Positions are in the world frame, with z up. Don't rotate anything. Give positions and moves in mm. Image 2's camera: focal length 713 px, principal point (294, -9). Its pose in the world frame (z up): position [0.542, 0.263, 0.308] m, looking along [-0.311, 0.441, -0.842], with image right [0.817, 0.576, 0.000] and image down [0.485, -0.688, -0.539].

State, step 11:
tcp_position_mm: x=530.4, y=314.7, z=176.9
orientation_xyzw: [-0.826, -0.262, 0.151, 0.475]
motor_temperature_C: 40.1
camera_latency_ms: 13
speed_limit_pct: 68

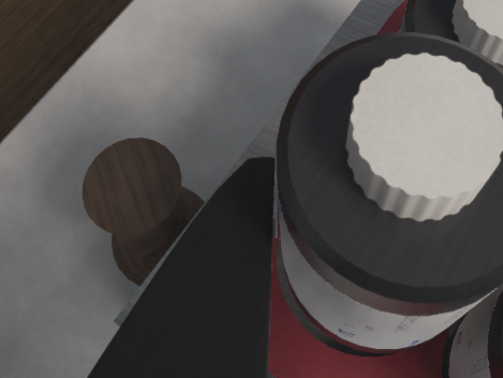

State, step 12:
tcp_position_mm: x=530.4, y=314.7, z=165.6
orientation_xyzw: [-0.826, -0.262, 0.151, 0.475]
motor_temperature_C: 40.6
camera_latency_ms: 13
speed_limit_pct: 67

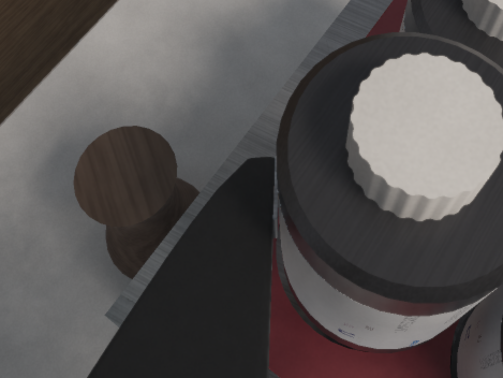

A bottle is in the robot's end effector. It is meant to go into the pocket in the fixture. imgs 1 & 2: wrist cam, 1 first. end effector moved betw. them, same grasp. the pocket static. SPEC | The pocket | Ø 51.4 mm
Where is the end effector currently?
x=530.4, y=314.7, z=165.6

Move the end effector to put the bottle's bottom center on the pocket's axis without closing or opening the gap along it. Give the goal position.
x=527.9, y=318.4, z=165.6

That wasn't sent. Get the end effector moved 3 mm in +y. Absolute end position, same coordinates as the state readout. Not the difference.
x=530.4, y=317.7, z=165.6

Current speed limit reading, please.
67%

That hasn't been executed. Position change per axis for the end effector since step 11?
x=0.0, y=0.0, z=-11.3
